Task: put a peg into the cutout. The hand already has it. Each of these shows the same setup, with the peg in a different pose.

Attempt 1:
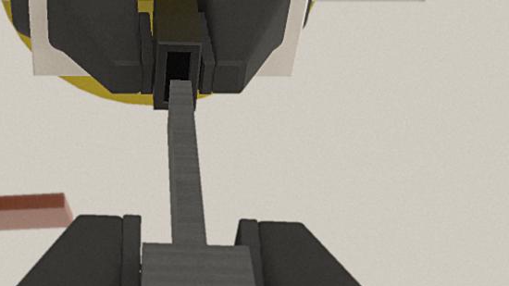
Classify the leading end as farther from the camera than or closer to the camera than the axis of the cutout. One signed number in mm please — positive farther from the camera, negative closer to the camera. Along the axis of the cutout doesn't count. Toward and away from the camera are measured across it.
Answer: 0.0

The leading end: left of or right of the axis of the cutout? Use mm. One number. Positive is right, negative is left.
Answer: 0.0
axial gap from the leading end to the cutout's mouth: 9.6 mm

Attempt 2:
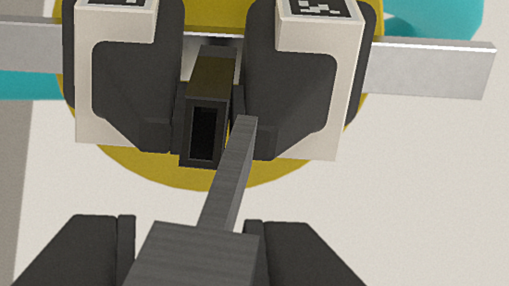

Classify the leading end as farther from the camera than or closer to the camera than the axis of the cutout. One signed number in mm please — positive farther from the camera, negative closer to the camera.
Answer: -1.3

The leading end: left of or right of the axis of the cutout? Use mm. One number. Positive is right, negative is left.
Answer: 7.4
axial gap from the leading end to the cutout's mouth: 3.2 mm

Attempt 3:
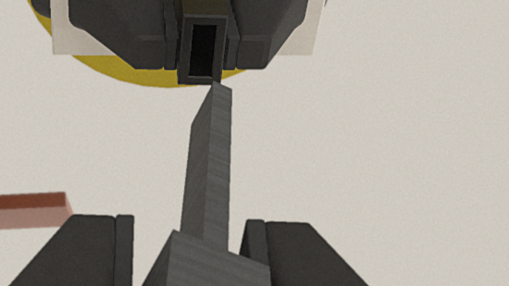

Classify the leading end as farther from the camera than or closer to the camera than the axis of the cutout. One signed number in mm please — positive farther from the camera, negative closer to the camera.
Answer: 4.5

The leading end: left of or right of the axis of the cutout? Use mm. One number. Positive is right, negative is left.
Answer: 0.3
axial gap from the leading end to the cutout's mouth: 12.0 mm

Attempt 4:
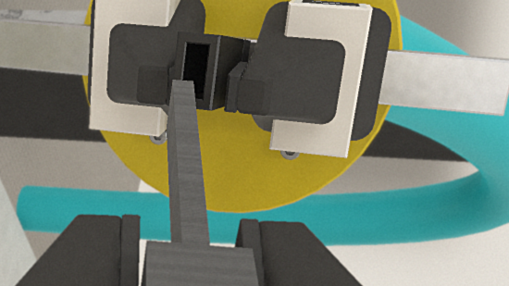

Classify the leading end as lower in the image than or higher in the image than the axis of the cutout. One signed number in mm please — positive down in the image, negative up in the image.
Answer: 5.2

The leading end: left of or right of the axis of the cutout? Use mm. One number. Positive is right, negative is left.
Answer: -0.1

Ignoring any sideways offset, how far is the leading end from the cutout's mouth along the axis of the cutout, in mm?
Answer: Can't tell exactly when looking along the axis: about 0 to 14 mm. A side view would help.

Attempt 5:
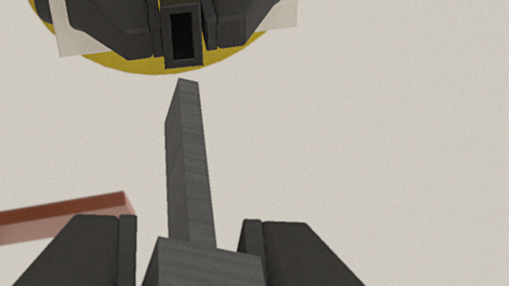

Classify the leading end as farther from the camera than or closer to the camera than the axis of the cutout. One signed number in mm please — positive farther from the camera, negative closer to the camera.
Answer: -1.2

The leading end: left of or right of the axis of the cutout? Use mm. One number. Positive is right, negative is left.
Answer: -1.2
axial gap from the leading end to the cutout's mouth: 29.2 mm

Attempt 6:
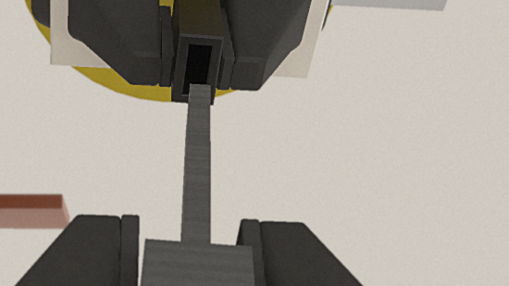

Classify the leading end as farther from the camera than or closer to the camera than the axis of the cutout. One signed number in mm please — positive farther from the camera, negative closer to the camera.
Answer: 1.6

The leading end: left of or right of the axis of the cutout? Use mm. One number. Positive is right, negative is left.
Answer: -0.2
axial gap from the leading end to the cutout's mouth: 10.9 mm

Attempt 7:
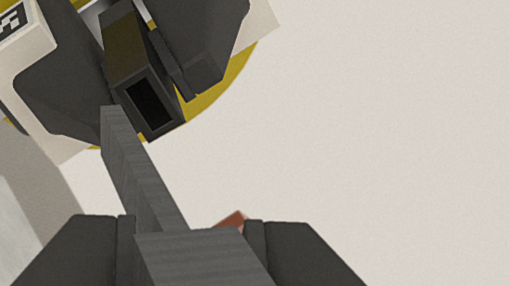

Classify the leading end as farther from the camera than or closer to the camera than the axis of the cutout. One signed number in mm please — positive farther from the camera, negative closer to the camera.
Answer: 0.4

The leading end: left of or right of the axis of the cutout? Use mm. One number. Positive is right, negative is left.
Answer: -7.7
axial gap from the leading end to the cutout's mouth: 4.8 mm

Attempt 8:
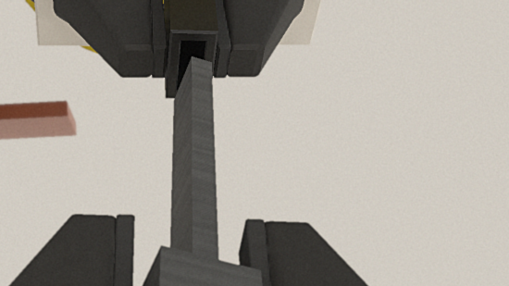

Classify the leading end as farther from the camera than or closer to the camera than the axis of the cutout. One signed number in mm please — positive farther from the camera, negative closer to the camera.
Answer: 0.0

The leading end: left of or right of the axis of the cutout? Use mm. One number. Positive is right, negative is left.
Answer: 0.1
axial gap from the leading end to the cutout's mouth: 4.1 mm
